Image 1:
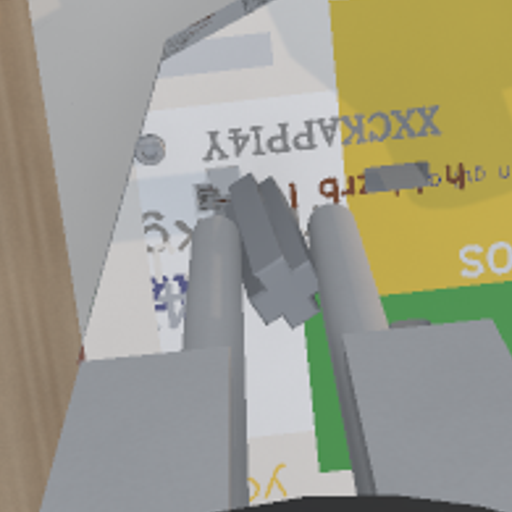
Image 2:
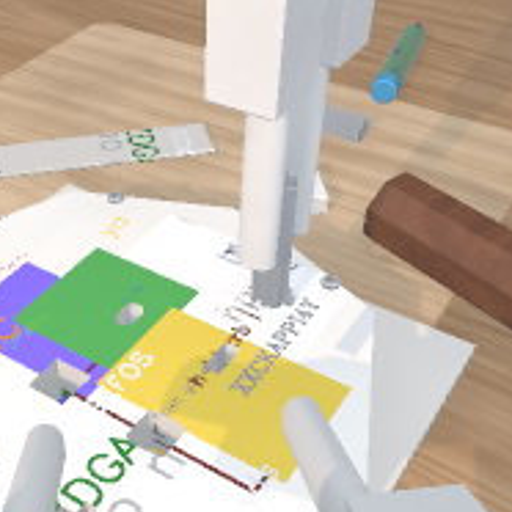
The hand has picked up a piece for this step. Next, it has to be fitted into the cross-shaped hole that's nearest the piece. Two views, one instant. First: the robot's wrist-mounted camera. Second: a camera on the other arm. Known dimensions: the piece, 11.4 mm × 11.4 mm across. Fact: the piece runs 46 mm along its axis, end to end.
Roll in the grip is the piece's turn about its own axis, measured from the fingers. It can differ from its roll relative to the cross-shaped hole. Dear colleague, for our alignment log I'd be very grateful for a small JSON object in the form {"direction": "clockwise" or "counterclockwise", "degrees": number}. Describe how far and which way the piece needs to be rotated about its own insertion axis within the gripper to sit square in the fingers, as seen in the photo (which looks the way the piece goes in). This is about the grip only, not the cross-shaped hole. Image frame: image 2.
{"direction": "clockwise", "degrees": 26.9}
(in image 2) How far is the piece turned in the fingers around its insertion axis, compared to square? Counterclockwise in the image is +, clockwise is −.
26.9°
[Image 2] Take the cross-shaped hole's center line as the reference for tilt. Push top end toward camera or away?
away
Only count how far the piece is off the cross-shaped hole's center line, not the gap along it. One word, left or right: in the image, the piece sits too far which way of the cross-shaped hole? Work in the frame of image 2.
left
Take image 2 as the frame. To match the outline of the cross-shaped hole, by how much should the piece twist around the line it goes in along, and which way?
Clockwise, 26.8°.
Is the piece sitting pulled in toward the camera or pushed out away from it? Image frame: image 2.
Pulled in toward the camera, 5.0 mm.
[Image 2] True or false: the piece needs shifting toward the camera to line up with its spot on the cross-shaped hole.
False
